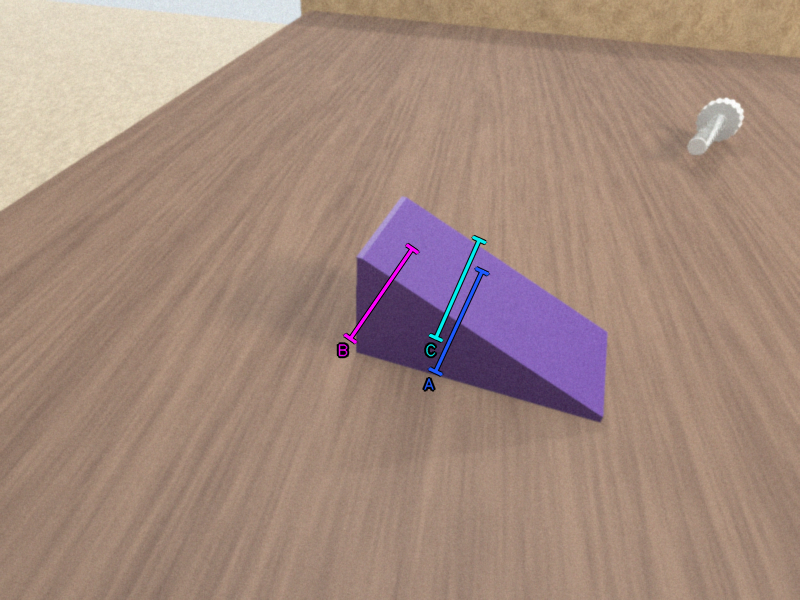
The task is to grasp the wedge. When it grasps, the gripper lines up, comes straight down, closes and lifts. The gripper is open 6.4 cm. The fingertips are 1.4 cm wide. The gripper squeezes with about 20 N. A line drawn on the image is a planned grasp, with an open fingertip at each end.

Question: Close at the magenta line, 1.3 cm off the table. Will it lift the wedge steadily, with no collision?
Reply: Yes.
